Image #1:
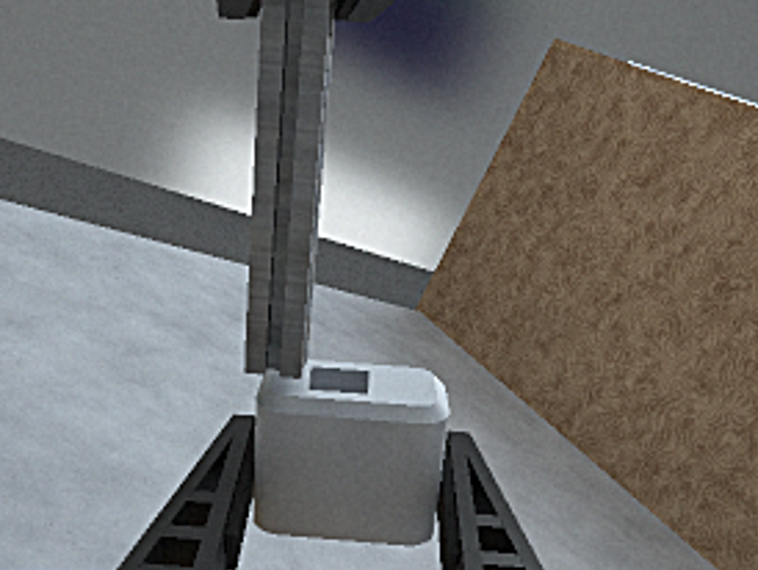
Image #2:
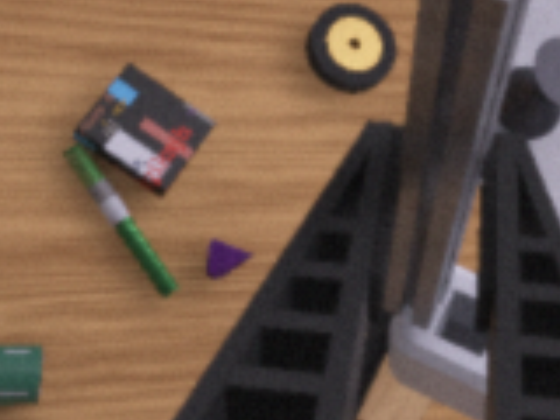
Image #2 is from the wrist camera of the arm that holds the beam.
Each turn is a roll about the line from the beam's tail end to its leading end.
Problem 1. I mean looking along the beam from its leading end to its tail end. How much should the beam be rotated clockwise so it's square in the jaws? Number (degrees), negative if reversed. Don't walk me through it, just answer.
22

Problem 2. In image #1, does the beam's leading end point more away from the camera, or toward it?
away

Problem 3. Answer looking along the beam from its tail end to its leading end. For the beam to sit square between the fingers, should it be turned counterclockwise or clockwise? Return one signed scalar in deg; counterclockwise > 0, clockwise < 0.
22
